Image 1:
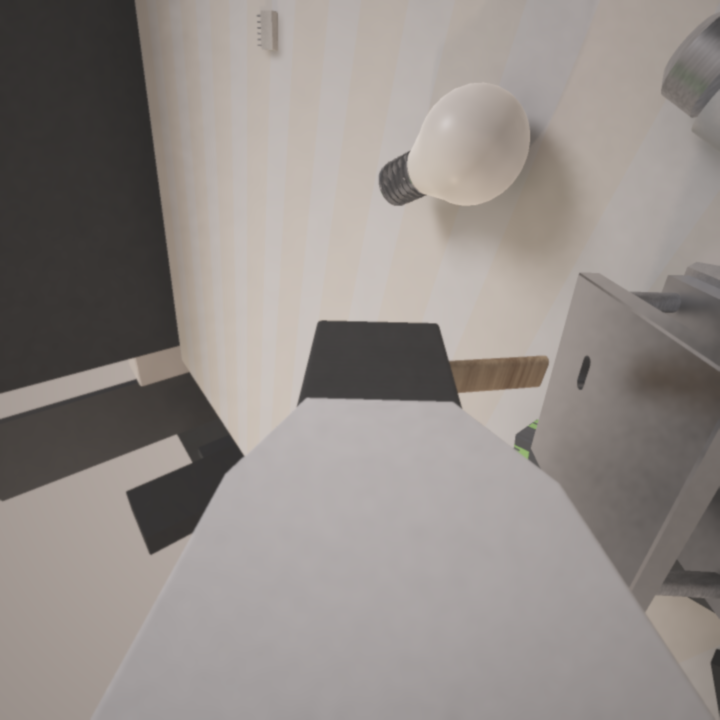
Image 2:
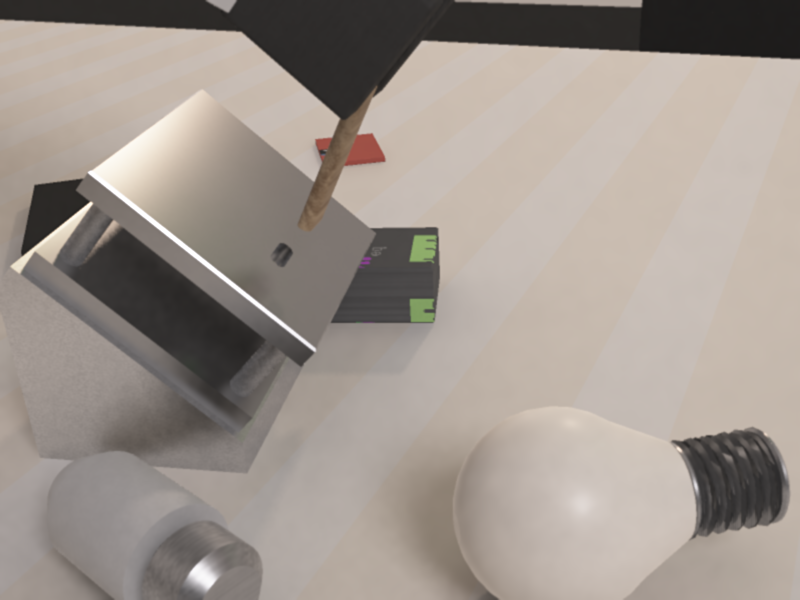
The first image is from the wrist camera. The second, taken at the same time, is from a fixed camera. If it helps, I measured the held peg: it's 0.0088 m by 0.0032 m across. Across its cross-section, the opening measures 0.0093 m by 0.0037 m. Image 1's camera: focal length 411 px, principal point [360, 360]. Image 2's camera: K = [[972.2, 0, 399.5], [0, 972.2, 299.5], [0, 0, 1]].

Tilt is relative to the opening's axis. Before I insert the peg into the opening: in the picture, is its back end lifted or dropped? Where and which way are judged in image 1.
Dropped
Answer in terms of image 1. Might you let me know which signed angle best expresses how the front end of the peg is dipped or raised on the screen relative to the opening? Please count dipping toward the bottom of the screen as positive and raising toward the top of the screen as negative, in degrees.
-5.0°
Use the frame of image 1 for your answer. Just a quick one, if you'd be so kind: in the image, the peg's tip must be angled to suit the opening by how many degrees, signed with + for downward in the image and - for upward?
+5.0°
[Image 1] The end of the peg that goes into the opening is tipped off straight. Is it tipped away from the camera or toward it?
away
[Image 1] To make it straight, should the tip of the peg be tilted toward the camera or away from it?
The tip should be tilted 15.5° toward the camera.
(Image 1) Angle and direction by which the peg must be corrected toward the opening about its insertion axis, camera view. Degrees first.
4.8° counterclockwise
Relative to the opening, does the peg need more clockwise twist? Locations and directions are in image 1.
No.
